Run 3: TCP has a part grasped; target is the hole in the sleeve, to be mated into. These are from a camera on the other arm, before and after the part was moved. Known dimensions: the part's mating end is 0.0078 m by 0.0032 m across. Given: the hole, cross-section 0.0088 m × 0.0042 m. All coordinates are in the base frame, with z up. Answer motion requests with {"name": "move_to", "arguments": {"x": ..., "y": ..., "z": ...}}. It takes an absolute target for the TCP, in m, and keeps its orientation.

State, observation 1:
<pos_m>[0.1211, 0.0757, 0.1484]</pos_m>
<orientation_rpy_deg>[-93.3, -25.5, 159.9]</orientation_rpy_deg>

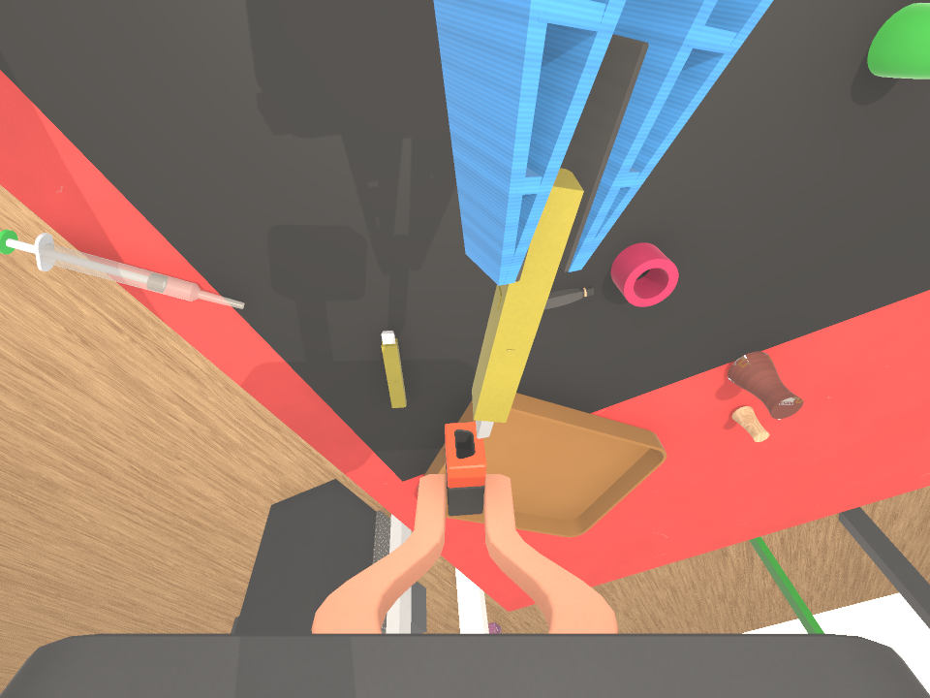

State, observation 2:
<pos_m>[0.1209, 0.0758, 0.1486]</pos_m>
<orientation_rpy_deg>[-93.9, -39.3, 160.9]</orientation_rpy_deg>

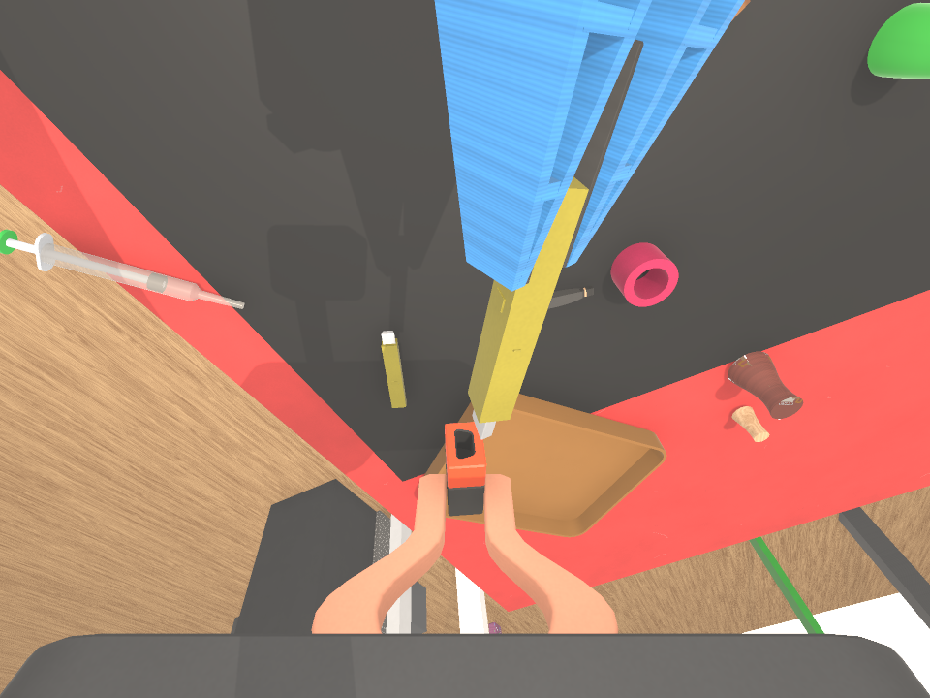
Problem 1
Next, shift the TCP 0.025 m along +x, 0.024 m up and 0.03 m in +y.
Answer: {"name": "move_to", "arguments": {"x": 0.1459, "y": 0.1058, "z": 0.1726}}

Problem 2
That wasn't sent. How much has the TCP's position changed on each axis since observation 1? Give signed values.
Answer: [-0.0002, 0.0001, 0.0002]

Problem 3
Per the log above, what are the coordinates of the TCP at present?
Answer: [0.1209, 0.0758, 0.1486]
